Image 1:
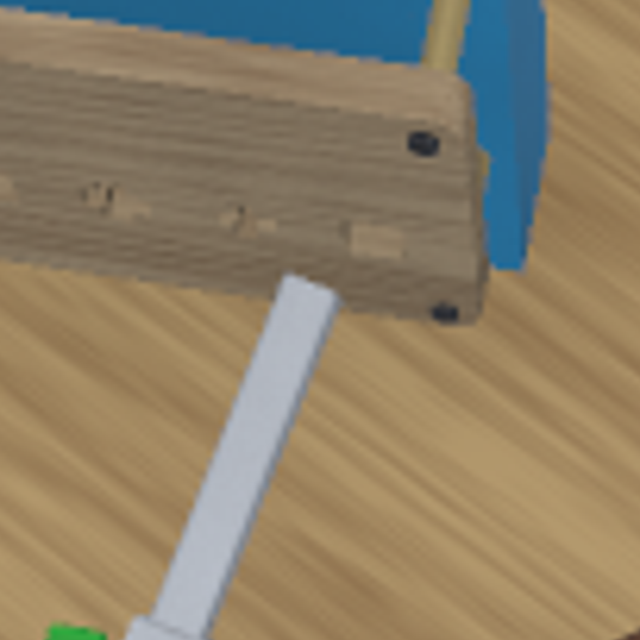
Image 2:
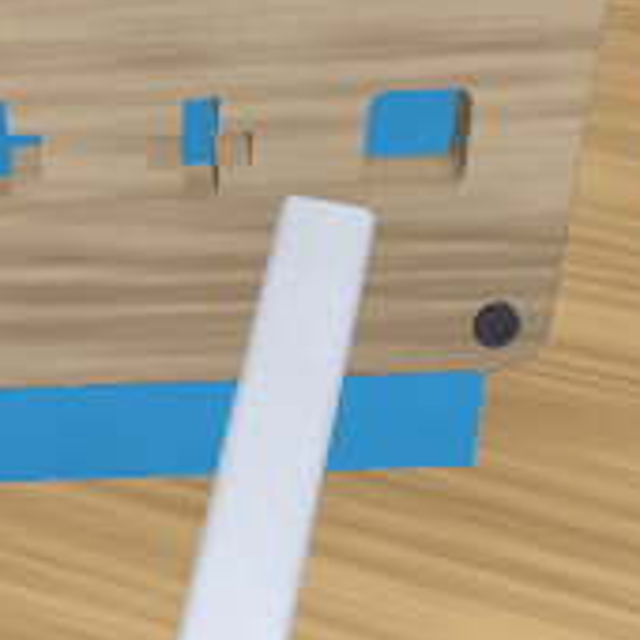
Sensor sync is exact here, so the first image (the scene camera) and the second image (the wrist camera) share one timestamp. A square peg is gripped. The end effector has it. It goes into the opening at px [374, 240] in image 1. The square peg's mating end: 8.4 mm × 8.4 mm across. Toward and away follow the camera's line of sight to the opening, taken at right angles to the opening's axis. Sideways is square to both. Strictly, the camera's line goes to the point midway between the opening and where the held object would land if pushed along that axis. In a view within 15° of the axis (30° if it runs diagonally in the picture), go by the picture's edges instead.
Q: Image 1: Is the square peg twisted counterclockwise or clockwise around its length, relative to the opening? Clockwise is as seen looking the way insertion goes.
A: Clockwise
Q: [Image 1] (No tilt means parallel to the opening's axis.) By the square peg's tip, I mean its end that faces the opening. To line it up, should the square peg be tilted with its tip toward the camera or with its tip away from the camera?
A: Tilt it 21° with its tip away from the camera.
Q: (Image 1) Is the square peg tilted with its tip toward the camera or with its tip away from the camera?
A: It's tilted 21° with its tip toward the camera.
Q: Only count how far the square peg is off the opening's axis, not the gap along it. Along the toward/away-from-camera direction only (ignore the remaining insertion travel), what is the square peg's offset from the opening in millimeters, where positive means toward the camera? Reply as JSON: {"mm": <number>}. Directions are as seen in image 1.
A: {"mm": -7}
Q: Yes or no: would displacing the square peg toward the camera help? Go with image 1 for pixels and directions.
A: Yes
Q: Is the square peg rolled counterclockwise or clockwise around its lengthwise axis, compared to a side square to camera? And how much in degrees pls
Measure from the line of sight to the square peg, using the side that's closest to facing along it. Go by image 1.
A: Can't tell exactly from this view: probably between 9° clockwise and 41° counterclockwise. I'd look again from closer, or from another side.
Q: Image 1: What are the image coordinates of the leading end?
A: (313,286)
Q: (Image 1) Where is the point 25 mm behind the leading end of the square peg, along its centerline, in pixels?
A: (251,446)
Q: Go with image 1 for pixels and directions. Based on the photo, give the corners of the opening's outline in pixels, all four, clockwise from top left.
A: (339,219), (402,228), (407,261), (346,252)
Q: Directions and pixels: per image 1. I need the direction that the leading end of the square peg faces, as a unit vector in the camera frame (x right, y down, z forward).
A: [0.38, -0.92, -0.11]
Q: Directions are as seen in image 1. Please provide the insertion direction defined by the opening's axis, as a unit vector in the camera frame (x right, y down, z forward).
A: [0.16, -0.96, 0.23]
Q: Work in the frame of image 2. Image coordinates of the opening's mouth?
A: (416,142)
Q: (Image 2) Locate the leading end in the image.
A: (323,237)
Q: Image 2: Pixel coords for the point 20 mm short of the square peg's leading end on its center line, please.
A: (284,414)
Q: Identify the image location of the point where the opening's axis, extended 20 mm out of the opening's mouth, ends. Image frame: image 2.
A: (452,249)
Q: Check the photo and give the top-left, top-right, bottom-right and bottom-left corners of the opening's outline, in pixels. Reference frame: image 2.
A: (368,92), (475,87), (462,190), (360,194)
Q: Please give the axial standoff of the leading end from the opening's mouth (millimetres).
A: 6
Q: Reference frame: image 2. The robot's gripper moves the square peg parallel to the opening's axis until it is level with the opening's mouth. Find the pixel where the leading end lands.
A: (317,208)
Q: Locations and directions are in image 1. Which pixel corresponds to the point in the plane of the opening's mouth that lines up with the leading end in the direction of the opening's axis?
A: (321,252)
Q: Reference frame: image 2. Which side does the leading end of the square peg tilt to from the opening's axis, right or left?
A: Right
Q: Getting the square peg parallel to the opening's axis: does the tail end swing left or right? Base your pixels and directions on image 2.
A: Right
